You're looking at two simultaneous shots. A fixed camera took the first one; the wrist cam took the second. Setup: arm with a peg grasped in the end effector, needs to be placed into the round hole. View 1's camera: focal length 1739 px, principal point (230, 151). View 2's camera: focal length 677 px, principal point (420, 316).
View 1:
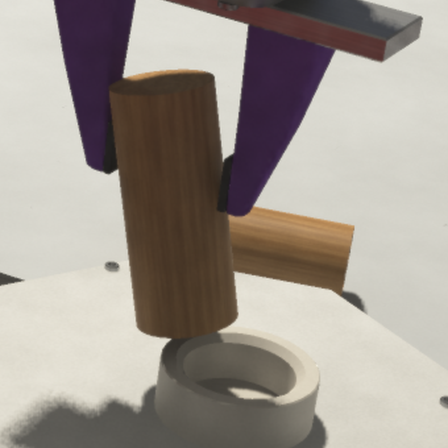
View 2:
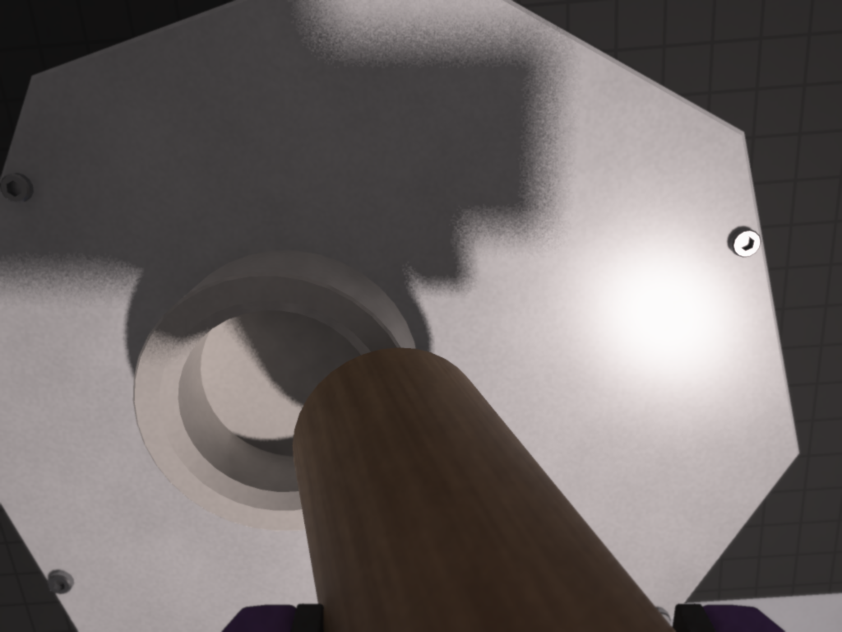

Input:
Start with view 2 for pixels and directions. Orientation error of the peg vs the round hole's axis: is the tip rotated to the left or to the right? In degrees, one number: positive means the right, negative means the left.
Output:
-14
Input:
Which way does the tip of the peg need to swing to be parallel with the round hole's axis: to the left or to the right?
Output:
right
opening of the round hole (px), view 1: (240, 364)
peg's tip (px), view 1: (187, 318)
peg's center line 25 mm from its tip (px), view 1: (177, 227)
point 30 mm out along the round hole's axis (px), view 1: (257, 260)
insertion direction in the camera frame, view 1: [-0.14, 0.92, 0.38]
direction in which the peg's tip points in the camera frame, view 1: [0.09, 0.96, 0.27]
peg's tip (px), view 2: (391, 439)
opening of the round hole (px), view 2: (275, 411)
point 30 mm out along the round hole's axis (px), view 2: (216, 542)
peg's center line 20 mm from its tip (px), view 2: (432, 526)
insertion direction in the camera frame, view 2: [0.00, -0.32, 0.95]
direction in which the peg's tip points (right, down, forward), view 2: [-0.26, -0.31, 0.92]
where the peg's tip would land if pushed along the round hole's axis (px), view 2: (393, 416)
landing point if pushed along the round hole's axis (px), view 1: (183, 341)
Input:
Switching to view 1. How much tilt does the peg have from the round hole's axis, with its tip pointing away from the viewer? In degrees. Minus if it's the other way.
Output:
-6
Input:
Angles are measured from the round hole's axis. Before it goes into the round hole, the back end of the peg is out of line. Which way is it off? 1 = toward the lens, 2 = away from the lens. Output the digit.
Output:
2
